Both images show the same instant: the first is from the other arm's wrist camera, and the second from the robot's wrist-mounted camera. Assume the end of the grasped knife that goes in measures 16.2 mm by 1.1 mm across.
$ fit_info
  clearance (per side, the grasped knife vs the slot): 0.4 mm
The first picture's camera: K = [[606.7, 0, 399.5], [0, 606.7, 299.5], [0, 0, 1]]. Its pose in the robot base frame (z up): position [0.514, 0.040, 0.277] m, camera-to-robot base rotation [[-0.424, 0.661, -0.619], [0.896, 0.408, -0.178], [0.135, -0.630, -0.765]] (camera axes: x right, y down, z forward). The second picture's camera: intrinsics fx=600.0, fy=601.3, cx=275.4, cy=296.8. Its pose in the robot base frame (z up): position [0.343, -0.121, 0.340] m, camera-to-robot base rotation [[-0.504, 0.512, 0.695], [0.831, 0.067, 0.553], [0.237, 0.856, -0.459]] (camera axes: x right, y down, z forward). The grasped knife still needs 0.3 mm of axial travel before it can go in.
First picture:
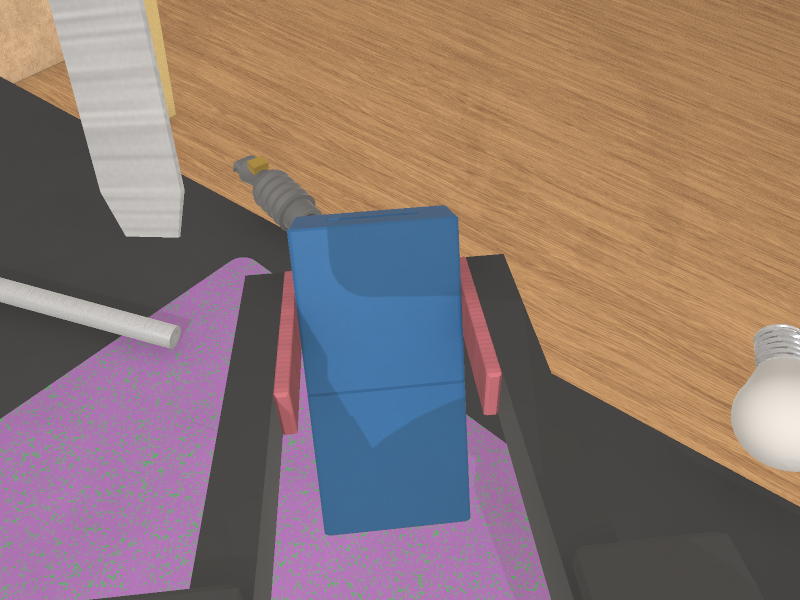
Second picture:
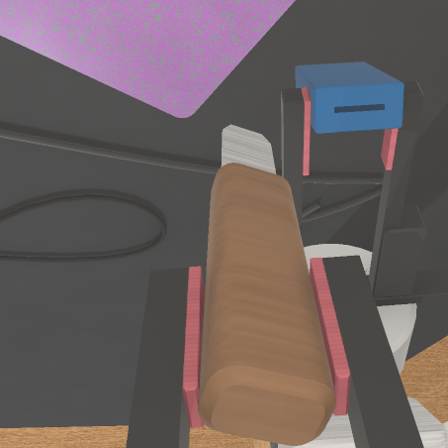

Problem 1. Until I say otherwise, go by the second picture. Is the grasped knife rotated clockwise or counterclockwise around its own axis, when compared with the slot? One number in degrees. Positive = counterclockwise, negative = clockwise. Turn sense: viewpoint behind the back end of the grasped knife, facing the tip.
-21
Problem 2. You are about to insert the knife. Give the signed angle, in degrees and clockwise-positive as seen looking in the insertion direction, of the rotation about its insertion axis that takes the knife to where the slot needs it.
-21°
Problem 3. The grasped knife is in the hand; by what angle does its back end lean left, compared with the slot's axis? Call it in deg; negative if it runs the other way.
0
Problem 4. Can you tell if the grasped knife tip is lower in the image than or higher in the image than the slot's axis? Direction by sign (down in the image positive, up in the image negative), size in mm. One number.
6.5
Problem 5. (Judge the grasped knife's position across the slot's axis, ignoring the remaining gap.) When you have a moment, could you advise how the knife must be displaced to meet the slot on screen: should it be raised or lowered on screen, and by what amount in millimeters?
Raised, 6.5 mm
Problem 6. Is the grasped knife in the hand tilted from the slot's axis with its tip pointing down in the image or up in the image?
Up
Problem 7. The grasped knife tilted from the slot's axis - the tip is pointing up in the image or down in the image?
Up
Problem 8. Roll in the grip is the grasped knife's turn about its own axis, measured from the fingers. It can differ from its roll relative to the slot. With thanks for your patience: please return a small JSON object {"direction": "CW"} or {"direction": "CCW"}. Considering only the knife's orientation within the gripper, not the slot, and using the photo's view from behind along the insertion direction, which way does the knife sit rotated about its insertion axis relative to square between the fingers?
{"direction": "CW"}
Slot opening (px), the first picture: (371, 216)
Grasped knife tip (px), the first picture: (152, 236)
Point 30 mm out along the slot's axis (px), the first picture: (357, 41)
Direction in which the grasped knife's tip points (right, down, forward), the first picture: [0.07, 0.92, 0.39]
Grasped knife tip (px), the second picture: (246, 130)
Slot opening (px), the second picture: (359, 108)
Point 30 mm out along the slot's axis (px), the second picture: (379, 126)
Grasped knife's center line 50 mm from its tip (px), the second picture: (250, 190)
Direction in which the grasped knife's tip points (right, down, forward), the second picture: [-0.07, -0.55, 0.83]
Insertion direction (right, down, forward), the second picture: [-0.07, -0.46, 0.89]
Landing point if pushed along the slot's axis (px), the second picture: (246, 129)
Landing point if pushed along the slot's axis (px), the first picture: (153, 238)
